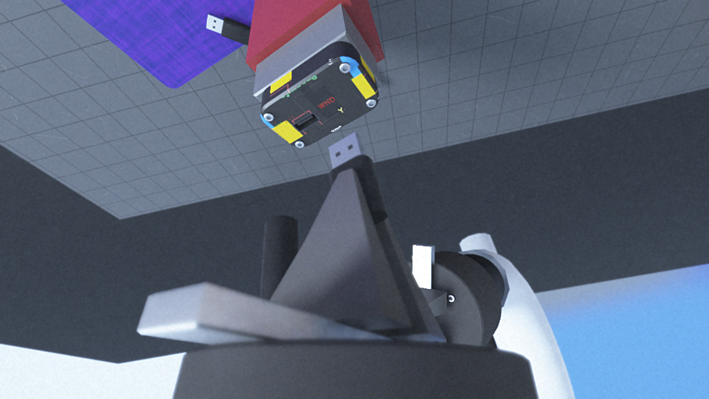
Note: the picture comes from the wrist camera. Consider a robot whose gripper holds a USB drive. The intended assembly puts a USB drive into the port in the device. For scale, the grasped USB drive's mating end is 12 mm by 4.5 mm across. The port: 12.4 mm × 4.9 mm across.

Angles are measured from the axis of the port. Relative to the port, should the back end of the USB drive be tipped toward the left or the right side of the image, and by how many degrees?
Toward the left side, 4.6 degrees
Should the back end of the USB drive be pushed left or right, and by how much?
Left, 4.6°
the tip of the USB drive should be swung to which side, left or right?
right
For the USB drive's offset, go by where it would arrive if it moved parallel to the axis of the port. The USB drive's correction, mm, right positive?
-15.8 mm
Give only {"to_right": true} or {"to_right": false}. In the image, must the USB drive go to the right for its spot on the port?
{"to_right": false}
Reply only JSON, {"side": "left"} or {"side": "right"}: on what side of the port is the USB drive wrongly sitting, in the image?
{"side": "right"}
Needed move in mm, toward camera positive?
-27.7 mm
